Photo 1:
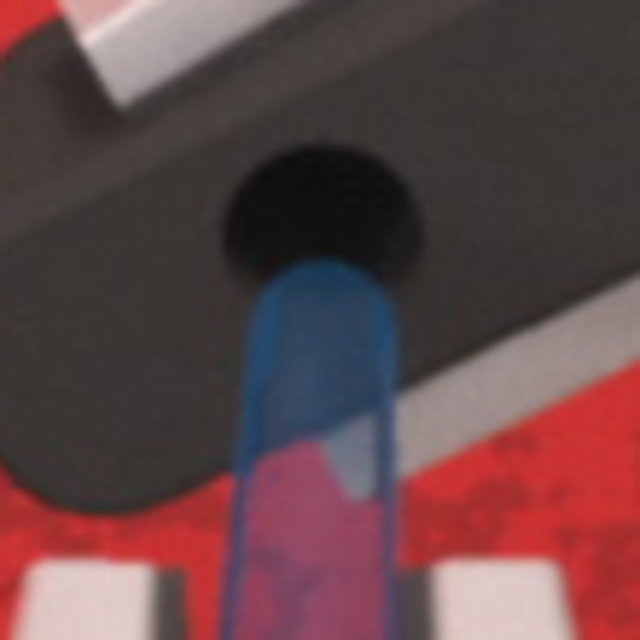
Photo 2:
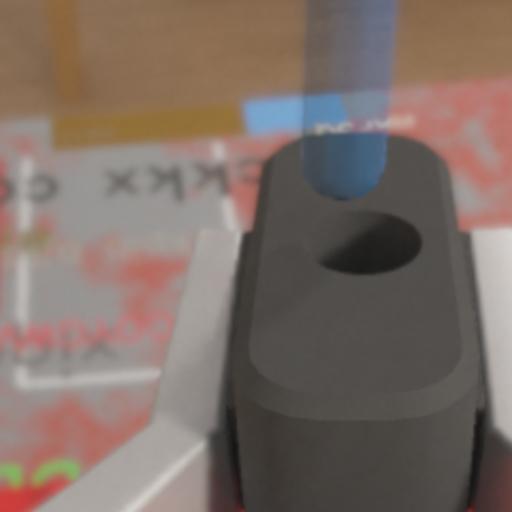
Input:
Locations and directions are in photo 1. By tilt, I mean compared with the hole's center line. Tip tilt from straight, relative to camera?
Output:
2.6° away from the camera.
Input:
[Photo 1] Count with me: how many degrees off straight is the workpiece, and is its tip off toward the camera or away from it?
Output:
2.6 degrees, away from the camera.
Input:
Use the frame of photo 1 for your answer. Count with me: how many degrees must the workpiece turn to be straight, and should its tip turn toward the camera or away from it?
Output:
2.6 degrees, toward the camera.
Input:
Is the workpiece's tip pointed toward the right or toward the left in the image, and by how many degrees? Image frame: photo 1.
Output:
Toward the right, 1.5°
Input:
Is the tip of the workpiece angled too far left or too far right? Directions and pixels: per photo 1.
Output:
Too far right
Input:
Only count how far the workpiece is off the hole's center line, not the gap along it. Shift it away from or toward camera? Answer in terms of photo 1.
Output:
Toward
